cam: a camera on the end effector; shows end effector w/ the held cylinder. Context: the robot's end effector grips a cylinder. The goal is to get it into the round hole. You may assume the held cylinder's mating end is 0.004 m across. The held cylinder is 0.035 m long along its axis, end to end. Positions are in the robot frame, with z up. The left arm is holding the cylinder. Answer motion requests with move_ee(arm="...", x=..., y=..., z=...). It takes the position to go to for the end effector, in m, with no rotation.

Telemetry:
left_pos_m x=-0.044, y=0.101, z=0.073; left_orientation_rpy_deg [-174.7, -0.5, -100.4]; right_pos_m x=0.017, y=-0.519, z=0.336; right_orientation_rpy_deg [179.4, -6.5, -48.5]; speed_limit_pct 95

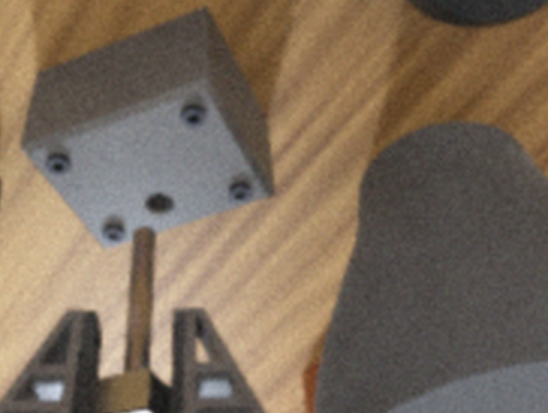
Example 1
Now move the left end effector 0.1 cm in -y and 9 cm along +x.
move_ee(arm="left", x=0.046, y=0.100, z=0.073)
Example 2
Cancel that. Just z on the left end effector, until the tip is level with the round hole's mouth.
move_ee(arm="left", x=-0.044, y=0.101, z=0.054)
